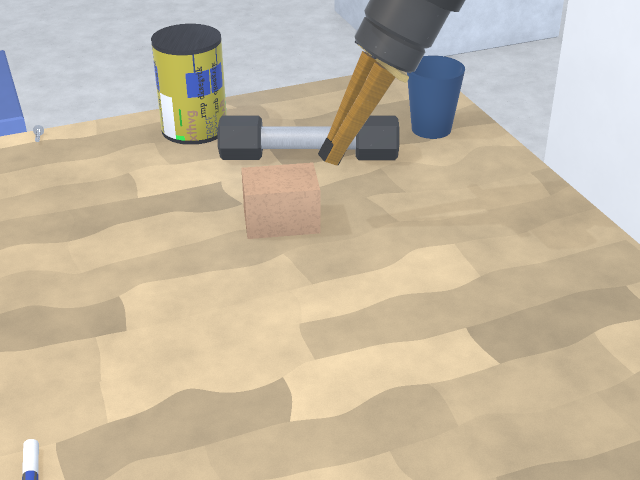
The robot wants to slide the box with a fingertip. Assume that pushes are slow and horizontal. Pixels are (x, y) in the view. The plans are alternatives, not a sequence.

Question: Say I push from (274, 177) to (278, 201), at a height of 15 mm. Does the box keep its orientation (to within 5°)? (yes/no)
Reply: yes

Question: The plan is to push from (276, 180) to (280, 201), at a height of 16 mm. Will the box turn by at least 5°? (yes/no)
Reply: no

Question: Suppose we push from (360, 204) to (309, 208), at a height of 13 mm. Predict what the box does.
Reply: It slides along with almost no turn.

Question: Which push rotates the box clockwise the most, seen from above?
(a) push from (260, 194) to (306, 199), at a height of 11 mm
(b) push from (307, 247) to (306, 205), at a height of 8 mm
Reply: (a)
